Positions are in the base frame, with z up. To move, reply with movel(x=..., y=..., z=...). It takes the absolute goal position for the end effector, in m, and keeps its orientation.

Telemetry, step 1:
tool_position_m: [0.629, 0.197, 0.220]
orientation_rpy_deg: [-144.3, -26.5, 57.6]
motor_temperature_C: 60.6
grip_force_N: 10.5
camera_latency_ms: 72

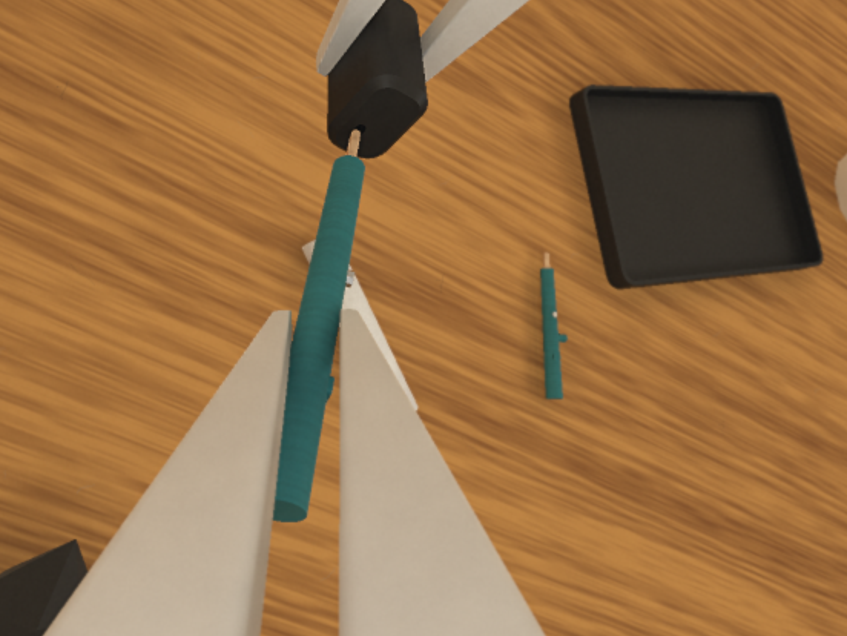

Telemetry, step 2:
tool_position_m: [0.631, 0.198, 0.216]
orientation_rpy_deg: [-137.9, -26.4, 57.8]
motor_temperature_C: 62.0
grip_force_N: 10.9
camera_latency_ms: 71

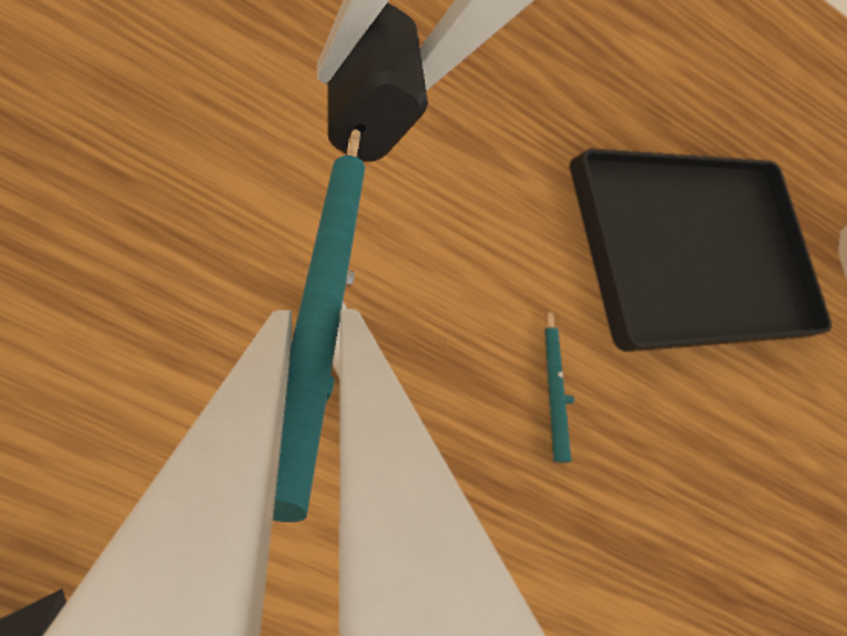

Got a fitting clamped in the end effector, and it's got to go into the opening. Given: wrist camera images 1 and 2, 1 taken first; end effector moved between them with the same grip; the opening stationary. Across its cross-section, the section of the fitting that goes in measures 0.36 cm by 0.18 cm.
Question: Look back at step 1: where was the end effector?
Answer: [0.629, 0.197, 0.220]

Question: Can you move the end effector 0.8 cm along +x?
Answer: movel(x=0.639, y=0.198, z=0.216)

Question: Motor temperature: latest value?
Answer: 62.0 C
